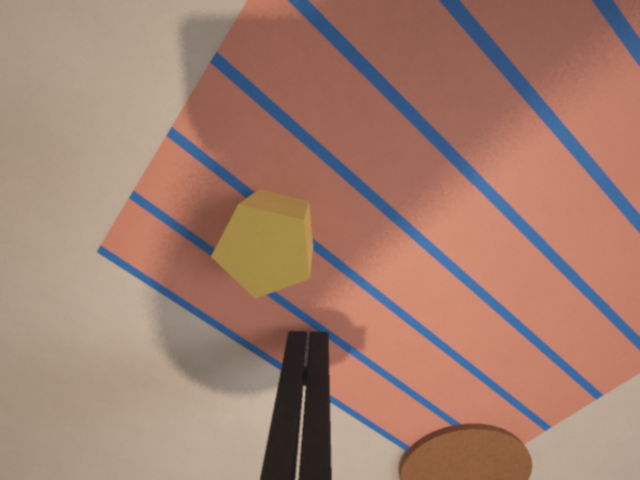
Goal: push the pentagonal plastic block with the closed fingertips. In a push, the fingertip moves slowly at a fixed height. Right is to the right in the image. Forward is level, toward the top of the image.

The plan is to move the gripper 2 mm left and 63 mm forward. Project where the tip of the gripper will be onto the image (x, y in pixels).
(302, 234)

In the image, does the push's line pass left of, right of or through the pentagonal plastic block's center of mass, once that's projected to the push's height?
Right of it

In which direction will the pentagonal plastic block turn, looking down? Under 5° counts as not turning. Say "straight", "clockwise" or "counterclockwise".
counterclockwise

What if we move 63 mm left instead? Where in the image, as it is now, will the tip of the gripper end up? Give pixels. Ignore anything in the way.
(198, 338)

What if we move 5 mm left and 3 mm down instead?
(299, 336)
